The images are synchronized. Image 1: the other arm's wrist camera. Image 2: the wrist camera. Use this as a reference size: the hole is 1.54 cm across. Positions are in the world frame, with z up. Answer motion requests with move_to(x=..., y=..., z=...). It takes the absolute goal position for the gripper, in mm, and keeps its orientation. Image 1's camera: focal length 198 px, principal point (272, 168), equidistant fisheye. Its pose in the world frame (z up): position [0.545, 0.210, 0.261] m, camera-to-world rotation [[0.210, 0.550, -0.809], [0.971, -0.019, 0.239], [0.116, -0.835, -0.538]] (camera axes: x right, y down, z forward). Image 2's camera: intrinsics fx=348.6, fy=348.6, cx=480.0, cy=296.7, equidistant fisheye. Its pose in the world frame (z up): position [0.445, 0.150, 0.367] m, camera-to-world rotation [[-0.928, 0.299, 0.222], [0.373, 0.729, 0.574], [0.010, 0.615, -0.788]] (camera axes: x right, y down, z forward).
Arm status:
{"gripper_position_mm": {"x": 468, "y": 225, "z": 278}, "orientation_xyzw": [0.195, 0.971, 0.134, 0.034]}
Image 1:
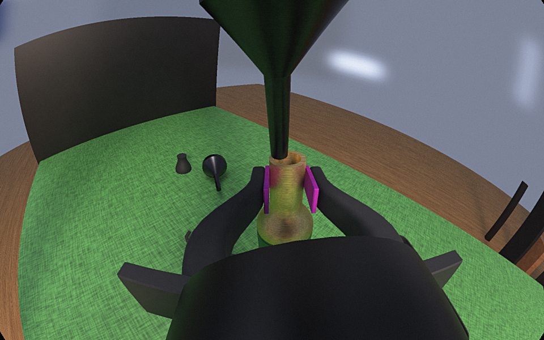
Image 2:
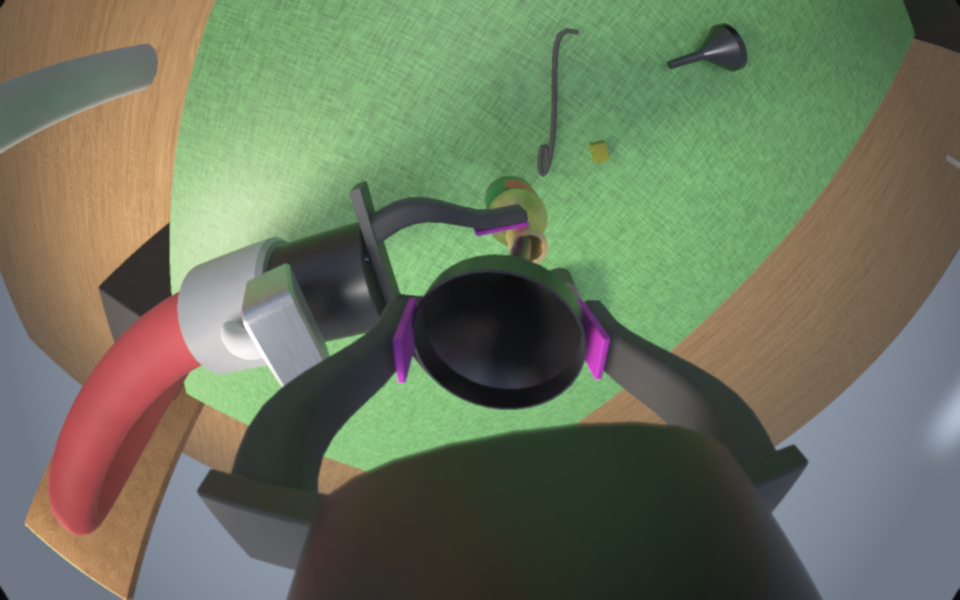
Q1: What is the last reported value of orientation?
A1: [0.195, 0.971, 0.134, 0.034]
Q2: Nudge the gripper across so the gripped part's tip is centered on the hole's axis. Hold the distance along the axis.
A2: move_to(x=465, y=230, z=278)
